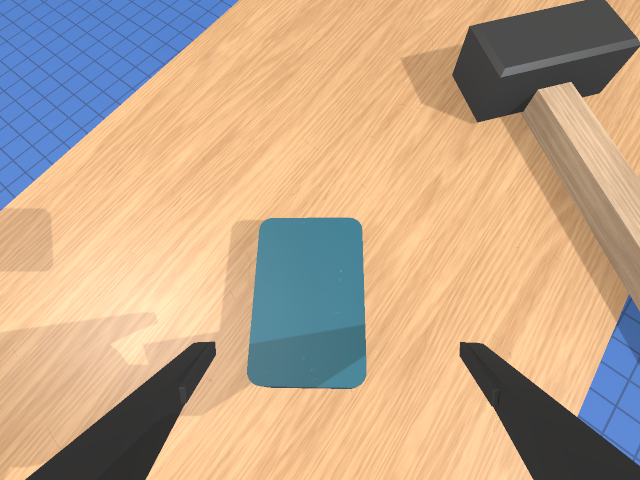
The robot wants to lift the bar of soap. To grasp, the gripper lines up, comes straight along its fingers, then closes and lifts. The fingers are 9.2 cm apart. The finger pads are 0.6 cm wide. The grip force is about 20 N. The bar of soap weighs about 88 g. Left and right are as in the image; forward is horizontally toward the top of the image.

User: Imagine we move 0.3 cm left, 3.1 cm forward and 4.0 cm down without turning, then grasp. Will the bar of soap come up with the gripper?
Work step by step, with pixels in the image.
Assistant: Open fingertips: [239, 294] and [420, 294]
Their height above the table: 1.5 cm
Way in: clear.
The fingers overlap it by 1.3 cm from their tips.
Width at the pads: 5.4 cm
Once gripped, the pads press on it head-on.
Weight: about 88 g
Center of mass: [310, 300]
The pads can hold that.
Answer: Yes

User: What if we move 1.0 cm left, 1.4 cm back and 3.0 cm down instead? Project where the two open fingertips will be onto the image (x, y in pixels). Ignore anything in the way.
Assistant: [209, 388] and [418, 389]

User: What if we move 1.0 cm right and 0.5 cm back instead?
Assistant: [241, 362] and [490, 363]

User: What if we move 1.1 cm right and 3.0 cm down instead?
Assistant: [258, 355] and [462, 356]
